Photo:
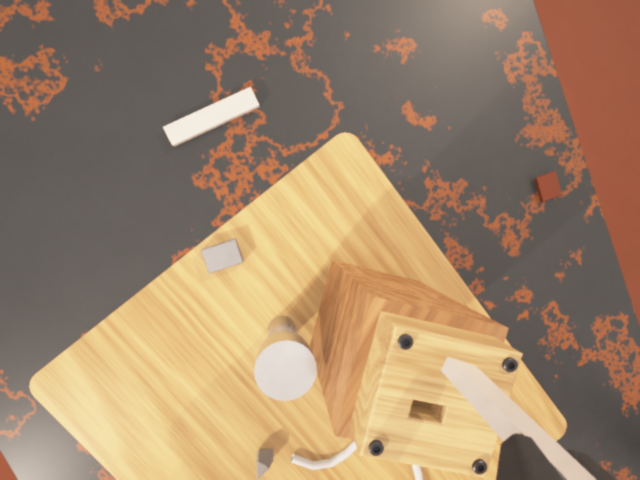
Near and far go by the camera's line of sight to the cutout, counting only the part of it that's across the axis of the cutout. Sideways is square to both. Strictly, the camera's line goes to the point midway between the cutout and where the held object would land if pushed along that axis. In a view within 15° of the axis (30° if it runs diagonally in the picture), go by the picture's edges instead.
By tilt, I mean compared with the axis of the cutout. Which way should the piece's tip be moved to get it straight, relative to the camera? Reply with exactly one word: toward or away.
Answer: away

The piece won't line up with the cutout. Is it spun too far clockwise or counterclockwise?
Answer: It's spun 7° too far clockwise.

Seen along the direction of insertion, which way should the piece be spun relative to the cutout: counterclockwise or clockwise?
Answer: It should be spun counterclockwise.

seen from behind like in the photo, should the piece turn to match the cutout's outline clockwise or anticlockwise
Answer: anticlockwise

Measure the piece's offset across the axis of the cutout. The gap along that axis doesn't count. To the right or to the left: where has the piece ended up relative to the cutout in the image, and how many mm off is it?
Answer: To the right, 21.5 mm

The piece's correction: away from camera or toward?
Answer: Away from the camera.

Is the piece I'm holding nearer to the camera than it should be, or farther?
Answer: It's nearer than it should be.

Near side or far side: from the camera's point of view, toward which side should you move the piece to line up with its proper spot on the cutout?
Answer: Far side
